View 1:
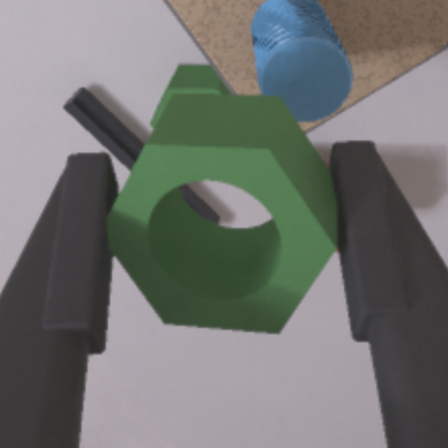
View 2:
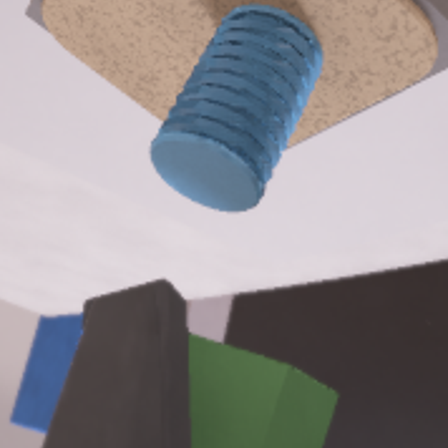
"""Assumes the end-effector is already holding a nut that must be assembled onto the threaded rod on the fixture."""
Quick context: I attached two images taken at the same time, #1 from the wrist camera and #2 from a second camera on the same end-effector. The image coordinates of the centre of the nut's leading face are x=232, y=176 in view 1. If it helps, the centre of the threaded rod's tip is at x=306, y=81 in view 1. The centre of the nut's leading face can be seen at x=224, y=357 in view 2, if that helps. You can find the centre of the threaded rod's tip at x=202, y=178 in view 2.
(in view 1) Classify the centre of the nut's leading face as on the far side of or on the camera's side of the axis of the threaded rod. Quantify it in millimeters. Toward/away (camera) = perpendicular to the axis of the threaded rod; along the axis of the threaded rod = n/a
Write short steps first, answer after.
View 1: leading end at x=232, y=176, threaded rod at x=306, y=81
View 2: leading end at x=224, y=357, threaded rod at x=202, y=178
Let g be the gap along the axis, d the offset away from view 1's camera, and s the offset to the right in view 1
s ≈ -17.1 mm
In view 1 it looks 12.0 mm out along the axis: 0.45 g + 0.88 d + 0.12 s = 12.0
In view 2 it looks 23.0 mm out along the axis: 0.89 g - 0.34 d - 0.31 s = 23.0
Solving: g = 21.7 mm, d = 4.9 mm
Answer: Far side, 4.9 mm
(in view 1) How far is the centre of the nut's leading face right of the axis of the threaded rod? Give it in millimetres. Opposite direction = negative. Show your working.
Leading end at x=232, y=176, threaded rod at x=306, y=81
Gap along the axis ≈ 21.8 mm
Pushed straight on, it lands at x=228, y=115
Its miss has a component of 82.2 px left
Scale that way ≈ 4.82 px/mm
Offset = 82.2 / 4.82 = 17.1 mm
Answer: -17.1
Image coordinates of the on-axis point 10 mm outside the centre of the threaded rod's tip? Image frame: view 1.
x=313, y=105
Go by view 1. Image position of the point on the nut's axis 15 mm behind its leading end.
x=215, y=232
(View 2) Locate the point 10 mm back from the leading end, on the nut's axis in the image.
x=203, y=418
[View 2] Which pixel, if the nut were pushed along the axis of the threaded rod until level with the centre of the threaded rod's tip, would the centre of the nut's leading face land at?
x=277, y=241
